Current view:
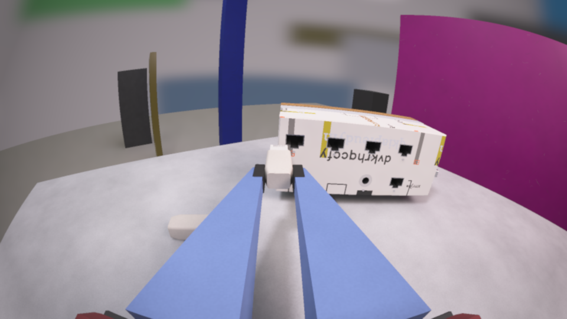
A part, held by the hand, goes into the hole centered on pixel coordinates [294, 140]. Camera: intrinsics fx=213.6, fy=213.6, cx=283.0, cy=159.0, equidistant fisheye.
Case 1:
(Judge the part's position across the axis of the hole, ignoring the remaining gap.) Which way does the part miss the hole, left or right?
left

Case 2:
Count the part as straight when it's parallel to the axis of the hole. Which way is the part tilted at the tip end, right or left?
Left

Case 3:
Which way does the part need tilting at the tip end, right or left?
Right

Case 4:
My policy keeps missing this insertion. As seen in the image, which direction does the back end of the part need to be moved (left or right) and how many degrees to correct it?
Left, 2.1 degrees

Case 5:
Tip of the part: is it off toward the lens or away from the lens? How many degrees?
Toward the lens, 1.8°

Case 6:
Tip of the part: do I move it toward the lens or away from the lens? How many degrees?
Away from the lens, 1.8°

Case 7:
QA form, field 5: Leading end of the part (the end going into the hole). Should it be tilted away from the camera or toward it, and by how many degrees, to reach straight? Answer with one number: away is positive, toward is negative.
1.8°

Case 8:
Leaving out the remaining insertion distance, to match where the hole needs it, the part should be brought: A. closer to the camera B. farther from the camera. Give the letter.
A

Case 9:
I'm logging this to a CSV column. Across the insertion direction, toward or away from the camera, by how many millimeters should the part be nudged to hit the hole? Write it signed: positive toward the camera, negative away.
6.7
